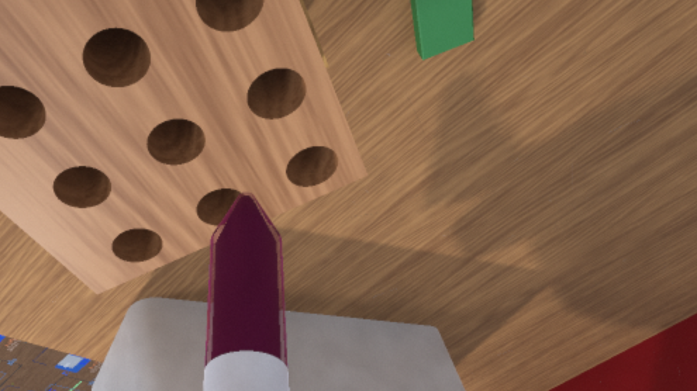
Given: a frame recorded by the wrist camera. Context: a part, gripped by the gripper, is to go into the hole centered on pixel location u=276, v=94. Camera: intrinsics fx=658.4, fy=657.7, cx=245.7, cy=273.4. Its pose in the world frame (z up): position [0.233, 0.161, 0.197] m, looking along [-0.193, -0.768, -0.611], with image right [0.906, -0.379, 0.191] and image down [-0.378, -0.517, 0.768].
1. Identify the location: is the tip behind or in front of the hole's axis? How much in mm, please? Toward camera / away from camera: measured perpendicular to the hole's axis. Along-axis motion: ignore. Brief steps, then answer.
Tip at x=246, y=197, hole at x=276, y=94
Gap along the axis ≈ 44.0 mm
Pushed straight in, it lands at x=212, y=76
Its miss has a component of 38.3 px toward the viewer
Scale that way ≈ 3.21 px/mm
Offset = 38.3 / 3.21 = 11.9 mm
Answer: in front, 11.9 mm
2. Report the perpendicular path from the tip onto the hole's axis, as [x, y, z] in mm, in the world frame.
[12.4, -13.7, 0.0]
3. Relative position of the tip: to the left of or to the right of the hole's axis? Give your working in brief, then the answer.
Tip at x=246, y=197, hole at x=276, y=94
Gap along the axis ≈ 44.0 mm
Pushed straight in, it lands at x=212, y=76
Its miss has a component of 55.0 px to the left
Scale that way ≈ 3.9 px/mm
Offset = 55.0 / 3.9 = 14.1 mm
Answer: left
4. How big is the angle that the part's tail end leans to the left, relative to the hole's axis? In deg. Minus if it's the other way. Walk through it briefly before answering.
Tip at x=246, y=197
30 mm back along its center line: x=246, y=313
If it were straight, that would be at x=277, y=312
The difference has a component of 29.8 px to the left
At about 5.47 px/mm, that's 29.8 / 5.47 = 5.4 mm
Its tail end leans asin(5.4 / 30) = 10° that way, so its tip points to the right
Answer: 10
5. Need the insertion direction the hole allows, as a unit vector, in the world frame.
[0.00, 0.00, -1.00]
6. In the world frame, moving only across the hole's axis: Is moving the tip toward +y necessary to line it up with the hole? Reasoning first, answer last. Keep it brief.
Move to the right ≈ 14.1 mm, along [0.99, -0.14, 0.00]
Move away from the viewer ≈ 11.9 mm, along [-0.14, -0.99, 0.00]
y: 14.1 × -0.14 + 11.9 × -0.99 = -13.8 mm
Answer: no
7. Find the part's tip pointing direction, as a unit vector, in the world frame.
[0.17, -0.08, -0.98]
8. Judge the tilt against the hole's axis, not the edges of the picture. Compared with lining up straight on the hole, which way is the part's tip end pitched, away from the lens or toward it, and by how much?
Away from the lens, 3°
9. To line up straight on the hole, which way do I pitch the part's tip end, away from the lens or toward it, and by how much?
Toward the lens, 3°
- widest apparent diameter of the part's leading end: 17 px
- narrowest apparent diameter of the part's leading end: 12 px
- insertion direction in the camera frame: [-0.19, -0.77, 0.61]
